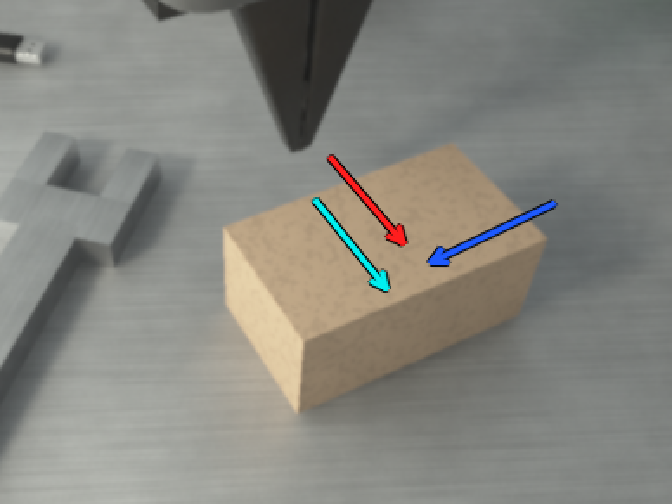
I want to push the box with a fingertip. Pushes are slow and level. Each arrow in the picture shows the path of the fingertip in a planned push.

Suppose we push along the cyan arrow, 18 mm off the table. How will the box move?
It slides along with almost no turn.
